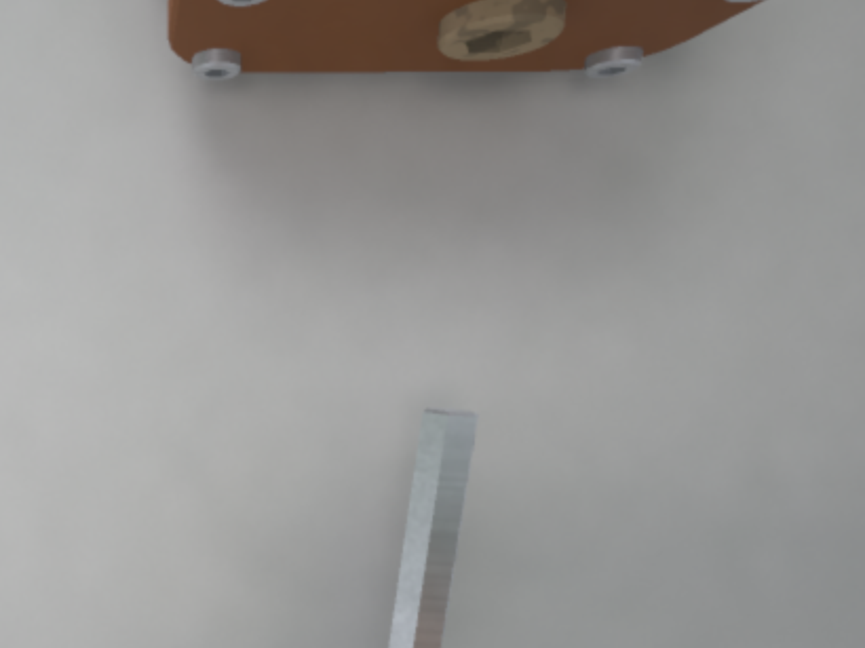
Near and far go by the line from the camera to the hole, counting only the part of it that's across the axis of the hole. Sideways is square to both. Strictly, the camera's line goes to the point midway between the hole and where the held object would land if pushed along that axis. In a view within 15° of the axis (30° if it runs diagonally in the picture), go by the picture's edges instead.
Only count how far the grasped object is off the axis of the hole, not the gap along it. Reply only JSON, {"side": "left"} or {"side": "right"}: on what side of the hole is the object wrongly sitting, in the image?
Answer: {"side": "left"}
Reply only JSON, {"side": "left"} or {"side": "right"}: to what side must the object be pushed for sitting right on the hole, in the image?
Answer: {"side": "right"}
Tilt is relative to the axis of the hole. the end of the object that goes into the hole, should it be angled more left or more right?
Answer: left
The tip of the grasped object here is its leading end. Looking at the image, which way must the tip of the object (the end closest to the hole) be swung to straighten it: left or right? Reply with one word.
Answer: left
